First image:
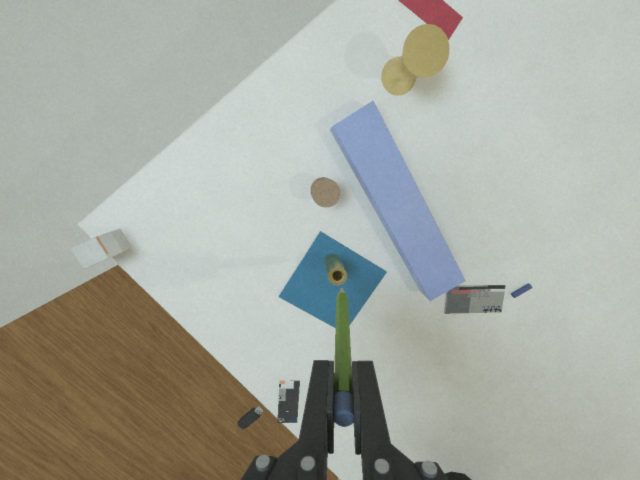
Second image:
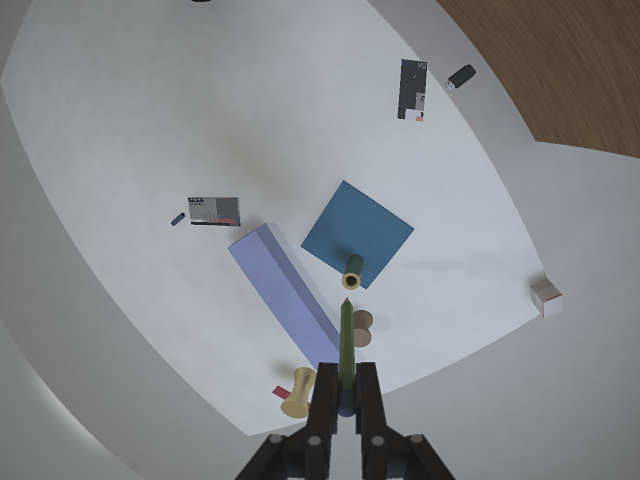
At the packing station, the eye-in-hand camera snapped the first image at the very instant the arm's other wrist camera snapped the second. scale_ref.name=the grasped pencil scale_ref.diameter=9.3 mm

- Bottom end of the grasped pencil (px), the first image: (342, 288)
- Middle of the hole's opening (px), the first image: (337, 276)
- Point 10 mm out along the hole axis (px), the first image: (339, 280)
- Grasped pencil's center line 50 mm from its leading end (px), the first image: (342, 322)
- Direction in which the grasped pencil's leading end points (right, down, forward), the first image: [0.06, -0.30, 0.95]
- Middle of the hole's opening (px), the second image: (350, 281)
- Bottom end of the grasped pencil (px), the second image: (346, 297)
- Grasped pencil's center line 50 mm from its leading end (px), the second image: (347, 329)
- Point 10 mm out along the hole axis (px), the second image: (349, 286)
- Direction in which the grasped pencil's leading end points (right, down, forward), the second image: [0.06, -0.30, 0.95]
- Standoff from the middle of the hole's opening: 28.9 mm
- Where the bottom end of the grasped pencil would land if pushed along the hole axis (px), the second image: (350, 281)
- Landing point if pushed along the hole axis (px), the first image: (337, 276)
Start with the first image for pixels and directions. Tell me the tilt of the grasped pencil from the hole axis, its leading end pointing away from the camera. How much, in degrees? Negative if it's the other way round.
-2
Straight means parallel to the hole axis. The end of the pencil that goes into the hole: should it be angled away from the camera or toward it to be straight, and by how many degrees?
Away from the camera, 2°
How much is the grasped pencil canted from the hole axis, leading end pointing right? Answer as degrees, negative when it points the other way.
8
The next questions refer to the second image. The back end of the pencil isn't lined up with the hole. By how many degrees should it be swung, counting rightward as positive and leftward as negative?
-6°
